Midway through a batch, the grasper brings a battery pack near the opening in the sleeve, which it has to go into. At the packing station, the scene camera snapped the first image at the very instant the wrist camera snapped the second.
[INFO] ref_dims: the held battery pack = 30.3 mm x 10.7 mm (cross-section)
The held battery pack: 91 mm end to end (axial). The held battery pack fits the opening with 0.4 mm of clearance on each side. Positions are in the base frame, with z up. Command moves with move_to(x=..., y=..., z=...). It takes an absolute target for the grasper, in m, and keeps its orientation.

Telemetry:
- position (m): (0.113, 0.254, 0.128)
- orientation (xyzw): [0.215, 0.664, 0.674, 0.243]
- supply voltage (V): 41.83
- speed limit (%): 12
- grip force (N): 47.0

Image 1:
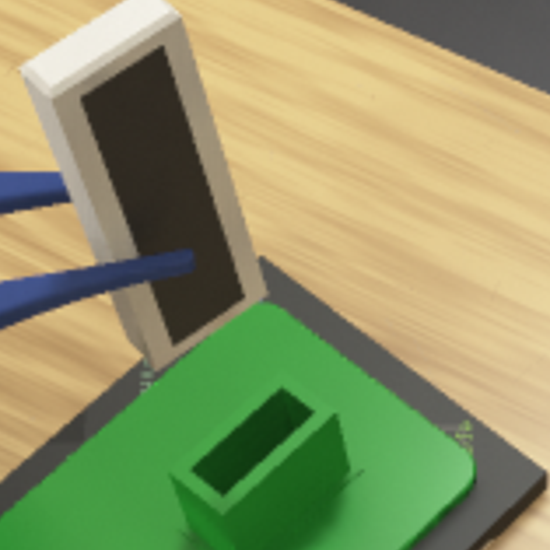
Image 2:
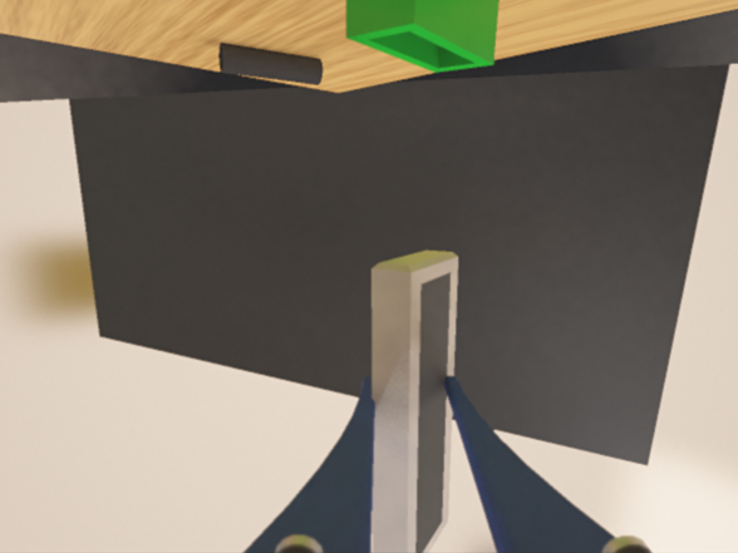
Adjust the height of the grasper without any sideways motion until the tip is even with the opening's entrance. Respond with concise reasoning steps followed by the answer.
Now at (0.113, 0.254, 0.128)
Move by (0.000, 0.000, -0.050)
x: 0.113 + 0.000 = 0.113
y: 0.254 + 0.000 = 0.254
z: 0.128 - 0.050 = 0.078
Answer: move_to(x=0.113, y=0.254, z=0.078)
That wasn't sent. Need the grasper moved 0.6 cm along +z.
move_to(x=0.113, y=0.254, z=0.134)
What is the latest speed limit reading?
12%
